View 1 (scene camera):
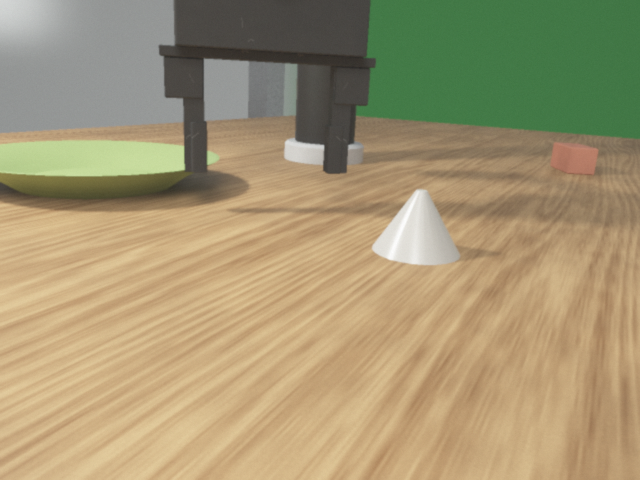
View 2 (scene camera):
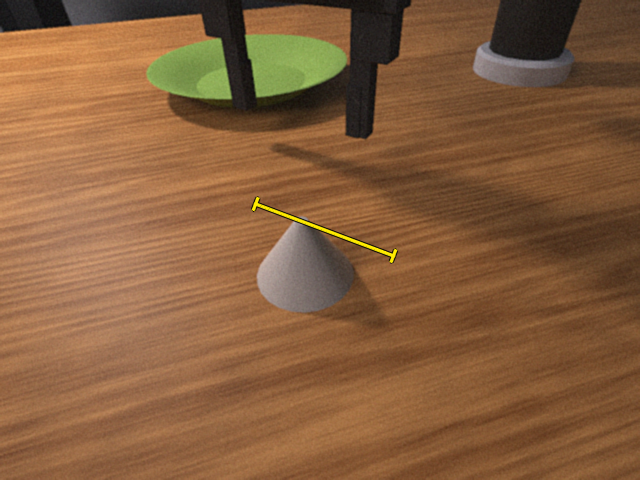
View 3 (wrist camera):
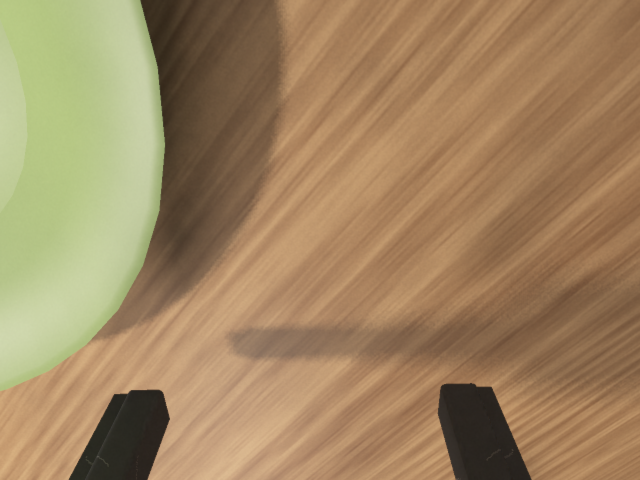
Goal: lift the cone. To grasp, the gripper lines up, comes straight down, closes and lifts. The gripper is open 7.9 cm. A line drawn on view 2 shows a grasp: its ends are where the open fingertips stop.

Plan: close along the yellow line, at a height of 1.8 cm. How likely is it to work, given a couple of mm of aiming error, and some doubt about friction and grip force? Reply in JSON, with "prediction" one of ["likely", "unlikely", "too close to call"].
{"prediction": "unlikely"}
